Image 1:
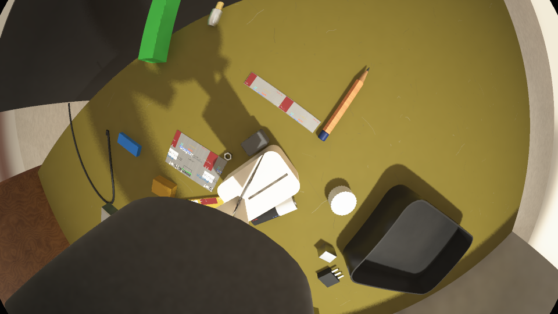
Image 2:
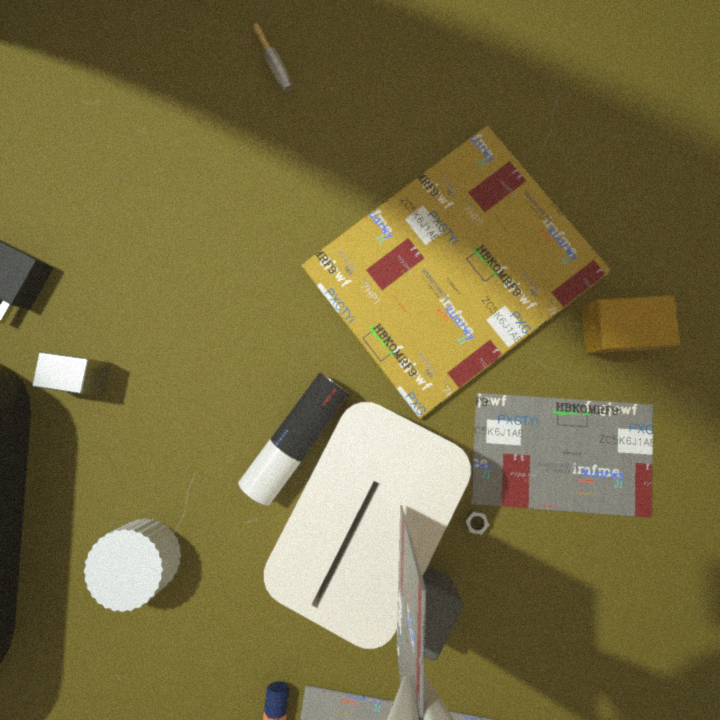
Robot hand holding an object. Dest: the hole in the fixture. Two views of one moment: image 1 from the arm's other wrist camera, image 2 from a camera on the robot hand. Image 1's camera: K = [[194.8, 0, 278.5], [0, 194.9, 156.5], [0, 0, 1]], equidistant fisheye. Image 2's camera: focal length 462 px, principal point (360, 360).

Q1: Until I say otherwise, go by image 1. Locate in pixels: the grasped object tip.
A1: (253, 171)
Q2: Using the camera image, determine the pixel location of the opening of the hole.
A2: (267, 187)
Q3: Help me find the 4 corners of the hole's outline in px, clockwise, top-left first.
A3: (247, 198), (286, 172), (288, 175), (249, 199)
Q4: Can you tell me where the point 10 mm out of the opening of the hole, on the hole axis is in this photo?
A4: (266, 190)
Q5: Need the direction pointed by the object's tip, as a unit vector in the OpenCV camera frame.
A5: [0.04, -0.25, 0.97]
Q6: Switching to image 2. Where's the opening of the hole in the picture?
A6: (345, 543)
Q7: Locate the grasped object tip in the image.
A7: (399, 574)
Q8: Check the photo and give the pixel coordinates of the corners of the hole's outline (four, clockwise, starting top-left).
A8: (373, 480), (380, 483), (317, 608), (310, 605)
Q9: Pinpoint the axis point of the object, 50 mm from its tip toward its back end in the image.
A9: (408, 637)
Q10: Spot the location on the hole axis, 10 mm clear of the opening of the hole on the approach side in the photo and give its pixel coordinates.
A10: (344, 551)
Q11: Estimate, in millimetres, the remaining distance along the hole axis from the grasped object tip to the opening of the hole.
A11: 3.6 mm
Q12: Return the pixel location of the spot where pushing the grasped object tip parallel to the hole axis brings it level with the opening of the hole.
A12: (399, 571)
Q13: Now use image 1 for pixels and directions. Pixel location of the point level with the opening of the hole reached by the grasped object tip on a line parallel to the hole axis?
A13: (254, 170)
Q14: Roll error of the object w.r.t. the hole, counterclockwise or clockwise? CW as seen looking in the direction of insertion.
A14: counterclockwise
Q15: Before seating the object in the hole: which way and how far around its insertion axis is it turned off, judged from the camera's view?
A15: counterclockwise 25°
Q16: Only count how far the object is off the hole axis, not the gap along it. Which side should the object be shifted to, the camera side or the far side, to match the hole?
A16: The far side, 13.4 mm.
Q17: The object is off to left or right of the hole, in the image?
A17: Left
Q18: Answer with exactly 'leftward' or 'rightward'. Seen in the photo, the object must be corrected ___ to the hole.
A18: rightward
